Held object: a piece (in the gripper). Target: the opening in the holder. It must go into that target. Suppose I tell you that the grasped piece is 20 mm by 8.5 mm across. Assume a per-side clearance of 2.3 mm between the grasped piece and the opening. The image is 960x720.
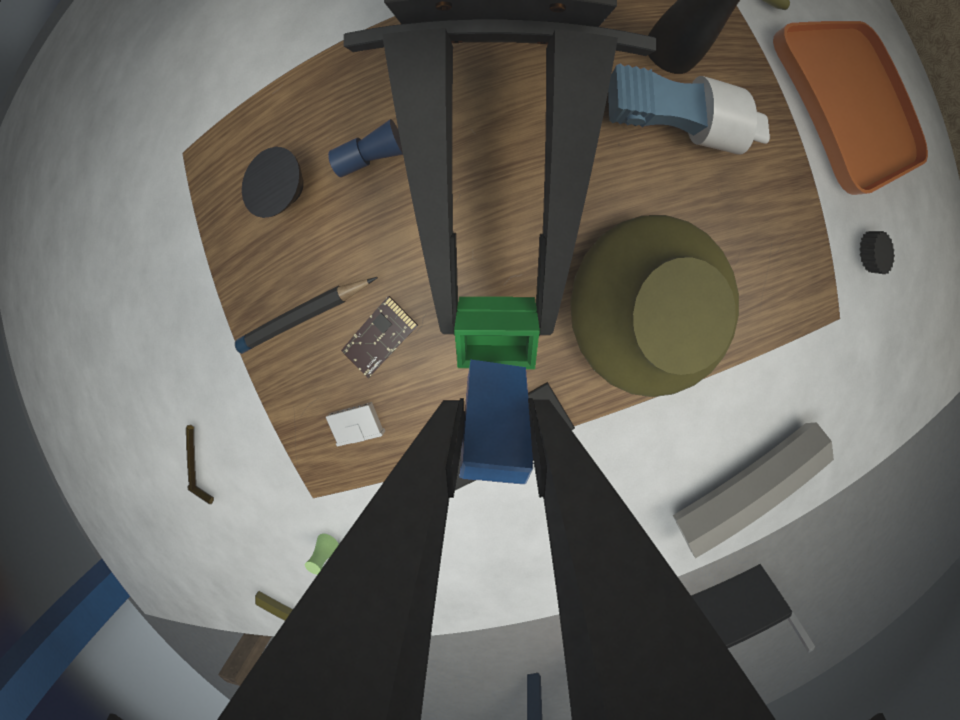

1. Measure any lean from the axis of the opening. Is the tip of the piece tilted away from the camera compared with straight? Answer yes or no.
yes
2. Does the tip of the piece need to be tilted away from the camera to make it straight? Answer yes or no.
no
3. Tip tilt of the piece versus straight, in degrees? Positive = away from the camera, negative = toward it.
+3°
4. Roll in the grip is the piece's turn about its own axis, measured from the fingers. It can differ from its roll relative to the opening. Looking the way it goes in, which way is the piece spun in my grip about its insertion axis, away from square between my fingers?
Clockwise
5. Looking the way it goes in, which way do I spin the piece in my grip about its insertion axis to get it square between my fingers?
Counterclockwise
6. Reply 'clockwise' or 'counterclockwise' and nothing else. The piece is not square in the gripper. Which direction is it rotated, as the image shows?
clockwise
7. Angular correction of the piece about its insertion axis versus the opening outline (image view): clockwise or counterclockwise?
counterclockwise
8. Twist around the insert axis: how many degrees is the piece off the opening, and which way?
10°, clockwise
